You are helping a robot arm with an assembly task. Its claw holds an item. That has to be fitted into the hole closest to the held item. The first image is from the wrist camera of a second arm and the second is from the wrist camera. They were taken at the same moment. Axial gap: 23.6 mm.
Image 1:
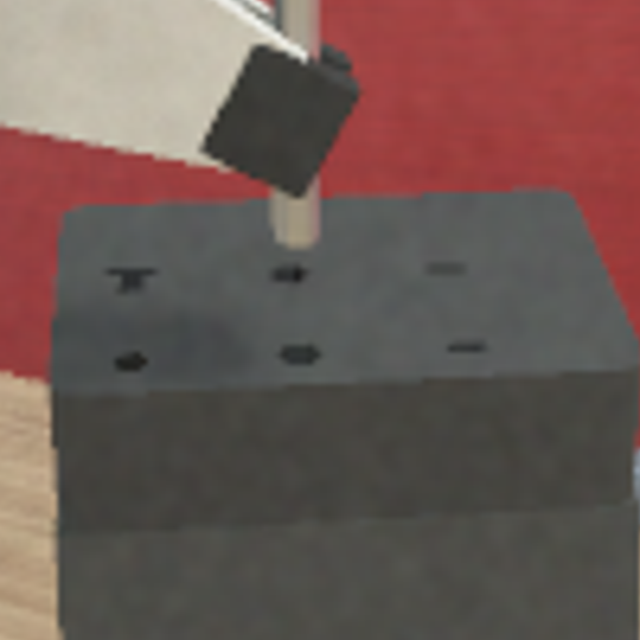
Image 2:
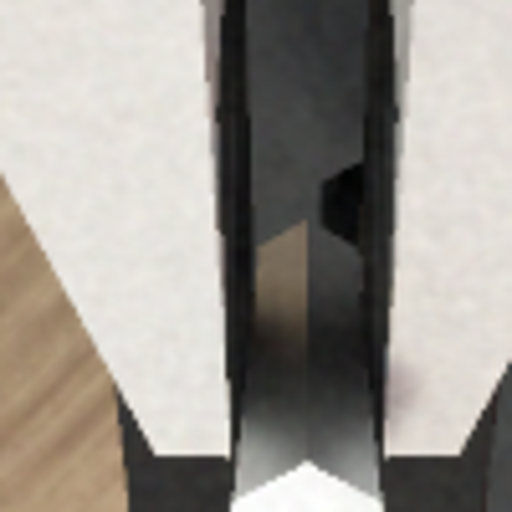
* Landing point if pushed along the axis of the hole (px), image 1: (297, 361)
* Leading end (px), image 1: (297, 237)

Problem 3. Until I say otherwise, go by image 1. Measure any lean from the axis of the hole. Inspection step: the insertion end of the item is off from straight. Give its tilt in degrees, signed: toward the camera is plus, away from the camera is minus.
5.5°

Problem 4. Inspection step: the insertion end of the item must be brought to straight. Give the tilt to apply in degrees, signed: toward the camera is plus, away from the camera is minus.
-5.5°
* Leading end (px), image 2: (307, 273)
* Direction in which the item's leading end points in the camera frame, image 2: [0.00, -0.31, 0.95]
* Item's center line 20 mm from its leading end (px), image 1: (296, 121)
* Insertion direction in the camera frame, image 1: [-0.01, 0.89, 0.45]
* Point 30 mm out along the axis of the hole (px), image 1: (299, 196)
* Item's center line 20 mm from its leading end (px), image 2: (307, 360)
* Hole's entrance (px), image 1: (300, 354)
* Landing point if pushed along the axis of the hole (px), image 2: (334, 200)
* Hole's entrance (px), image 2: (360, 208)

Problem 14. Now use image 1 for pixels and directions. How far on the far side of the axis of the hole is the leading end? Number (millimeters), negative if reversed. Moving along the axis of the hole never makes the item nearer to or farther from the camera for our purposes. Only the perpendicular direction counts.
-2.2

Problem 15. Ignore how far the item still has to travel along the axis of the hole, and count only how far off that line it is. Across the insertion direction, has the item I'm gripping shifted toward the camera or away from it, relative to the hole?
It has shifted toward the camera.
